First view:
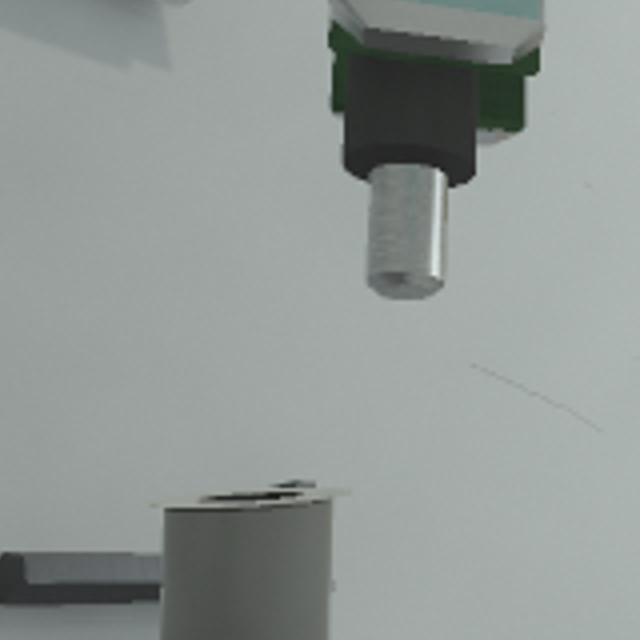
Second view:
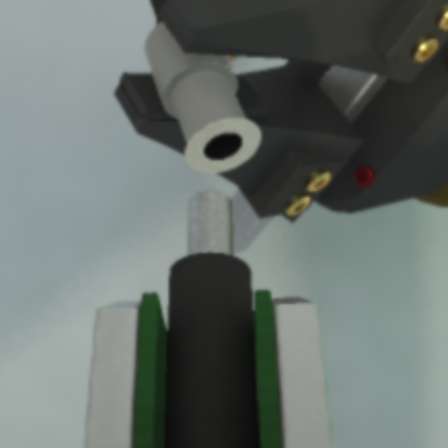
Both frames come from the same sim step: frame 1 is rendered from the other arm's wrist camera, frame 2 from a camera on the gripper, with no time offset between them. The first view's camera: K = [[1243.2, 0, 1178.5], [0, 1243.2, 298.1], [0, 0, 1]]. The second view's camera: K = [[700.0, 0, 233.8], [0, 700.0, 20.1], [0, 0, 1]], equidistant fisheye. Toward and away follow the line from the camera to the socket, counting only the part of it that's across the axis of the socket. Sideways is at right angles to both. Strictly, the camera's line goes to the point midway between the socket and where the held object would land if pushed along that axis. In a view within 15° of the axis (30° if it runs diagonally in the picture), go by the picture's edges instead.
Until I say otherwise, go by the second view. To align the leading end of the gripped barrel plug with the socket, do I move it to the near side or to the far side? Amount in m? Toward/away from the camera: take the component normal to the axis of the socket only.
Far side, 0.0102 m
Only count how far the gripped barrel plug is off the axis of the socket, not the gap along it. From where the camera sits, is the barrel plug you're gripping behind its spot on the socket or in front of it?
In front
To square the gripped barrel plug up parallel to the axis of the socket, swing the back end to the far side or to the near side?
Far side
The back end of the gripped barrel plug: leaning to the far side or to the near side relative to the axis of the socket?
Near side
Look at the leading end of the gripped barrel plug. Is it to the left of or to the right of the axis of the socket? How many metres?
Left, 0.0044 m
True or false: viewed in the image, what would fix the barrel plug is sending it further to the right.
True
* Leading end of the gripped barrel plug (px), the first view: (405, 292)
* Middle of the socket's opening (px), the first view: (251, 497)
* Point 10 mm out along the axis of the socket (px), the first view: (255, 358)
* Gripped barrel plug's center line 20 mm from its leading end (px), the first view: (414, 71)
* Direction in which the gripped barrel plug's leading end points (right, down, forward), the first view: [0.14, 0.95, -0.29]
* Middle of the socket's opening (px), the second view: (223, 146)
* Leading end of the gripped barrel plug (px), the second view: (209, 199)
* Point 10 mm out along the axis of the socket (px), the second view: (245, 196)
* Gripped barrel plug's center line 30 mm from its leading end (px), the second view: (211, 428)
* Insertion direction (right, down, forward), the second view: [-0.32, -0.60, 0.74]
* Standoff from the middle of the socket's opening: 0.0152 m
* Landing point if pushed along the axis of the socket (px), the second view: (177, 115)
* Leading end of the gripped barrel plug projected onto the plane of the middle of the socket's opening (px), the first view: (400, 482)
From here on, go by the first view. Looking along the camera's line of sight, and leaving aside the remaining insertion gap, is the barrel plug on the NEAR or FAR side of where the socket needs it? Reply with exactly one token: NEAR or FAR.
FAR
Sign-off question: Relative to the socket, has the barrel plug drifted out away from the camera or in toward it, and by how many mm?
Out away from the camera, 6.1 mm
